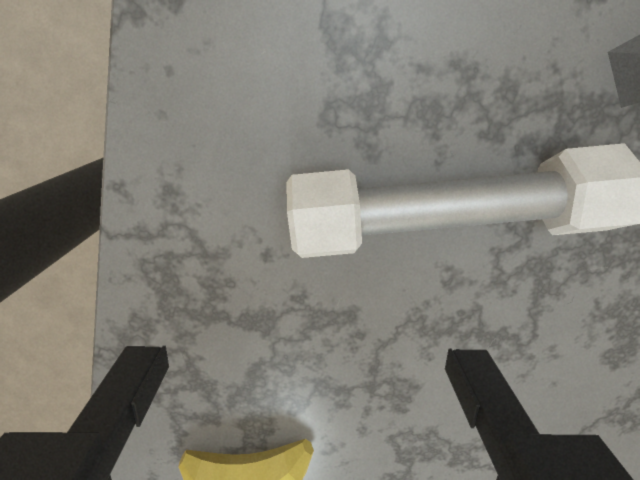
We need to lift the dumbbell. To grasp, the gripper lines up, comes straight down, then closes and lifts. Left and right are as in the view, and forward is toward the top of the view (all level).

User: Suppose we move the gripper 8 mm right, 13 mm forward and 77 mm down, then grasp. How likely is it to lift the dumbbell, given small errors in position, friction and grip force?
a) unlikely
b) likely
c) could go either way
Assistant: c

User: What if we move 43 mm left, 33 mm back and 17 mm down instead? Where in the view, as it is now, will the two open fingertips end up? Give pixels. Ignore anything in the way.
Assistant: (90, 393) and (323, 394)

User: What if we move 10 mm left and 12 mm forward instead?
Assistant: (131, 327) and (420, 330)

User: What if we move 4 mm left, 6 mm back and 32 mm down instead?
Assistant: (185, 317) and (411, 320)

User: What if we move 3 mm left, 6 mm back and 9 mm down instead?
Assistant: (170, 353) and (429, 356)

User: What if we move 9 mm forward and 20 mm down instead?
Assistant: (182, 302) and (433, 306)

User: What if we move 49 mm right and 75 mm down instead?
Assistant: (310, 260) and (494, 263)
